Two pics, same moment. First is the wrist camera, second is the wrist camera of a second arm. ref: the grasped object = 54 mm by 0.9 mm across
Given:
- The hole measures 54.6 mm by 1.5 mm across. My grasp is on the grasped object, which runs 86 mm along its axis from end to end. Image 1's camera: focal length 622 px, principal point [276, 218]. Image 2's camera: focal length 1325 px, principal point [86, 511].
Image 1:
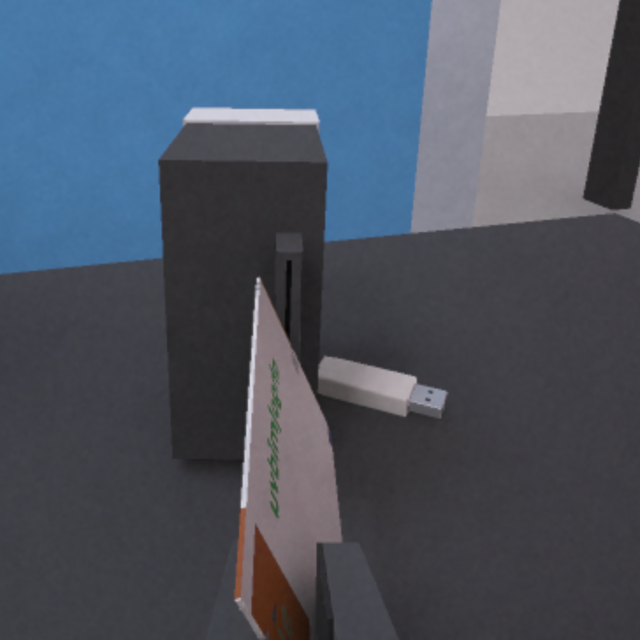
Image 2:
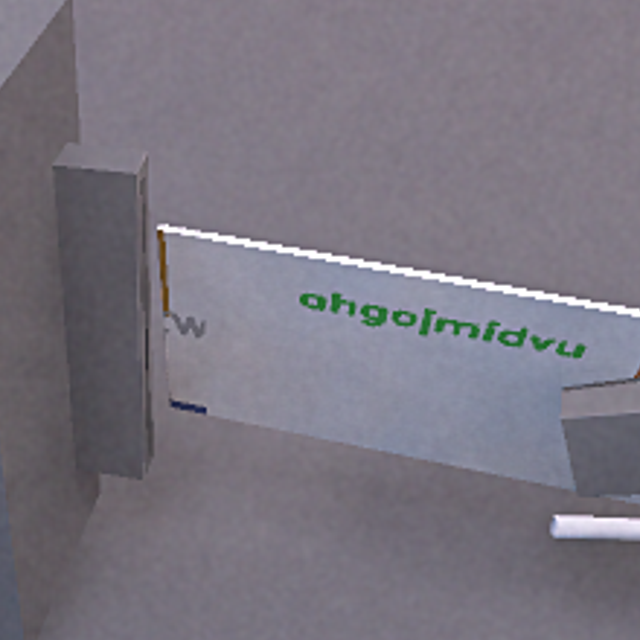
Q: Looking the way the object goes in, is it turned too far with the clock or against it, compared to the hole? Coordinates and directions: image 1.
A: Against it

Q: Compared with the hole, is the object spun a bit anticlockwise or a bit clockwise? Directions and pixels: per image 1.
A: anticlockwise

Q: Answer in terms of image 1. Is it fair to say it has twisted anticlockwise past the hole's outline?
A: Yes

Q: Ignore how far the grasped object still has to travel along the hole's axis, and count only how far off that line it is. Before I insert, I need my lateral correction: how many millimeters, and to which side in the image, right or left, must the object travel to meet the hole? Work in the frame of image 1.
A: 2.3 mm, left

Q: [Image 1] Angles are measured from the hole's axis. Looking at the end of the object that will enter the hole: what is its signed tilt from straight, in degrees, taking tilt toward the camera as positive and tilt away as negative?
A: 4°

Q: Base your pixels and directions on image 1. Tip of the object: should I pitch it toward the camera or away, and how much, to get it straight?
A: Away, 4°

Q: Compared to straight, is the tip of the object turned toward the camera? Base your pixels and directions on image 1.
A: Yes

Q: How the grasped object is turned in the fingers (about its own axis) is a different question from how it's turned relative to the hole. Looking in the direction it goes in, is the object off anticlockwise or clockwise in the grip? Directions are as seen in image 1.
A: anticlockwise

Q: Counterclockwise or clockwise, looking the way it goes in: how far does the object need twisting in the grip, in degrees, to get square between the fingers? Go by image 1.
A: clockwise, 22 degrees
